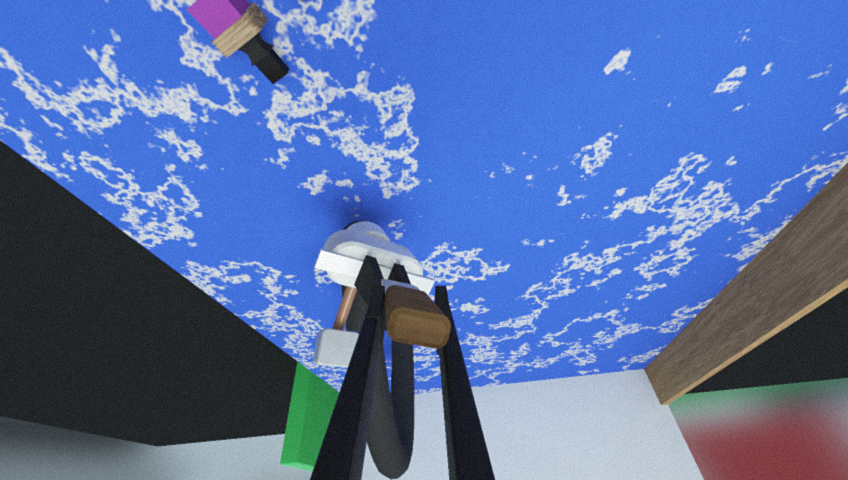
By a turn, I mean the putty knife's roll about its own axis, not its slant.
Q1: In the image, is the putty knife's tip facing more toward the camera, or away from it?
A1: away
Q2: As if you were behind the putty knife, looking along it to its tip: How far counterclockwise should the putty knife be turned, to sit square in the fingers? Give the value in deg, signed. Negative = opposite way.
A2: 13
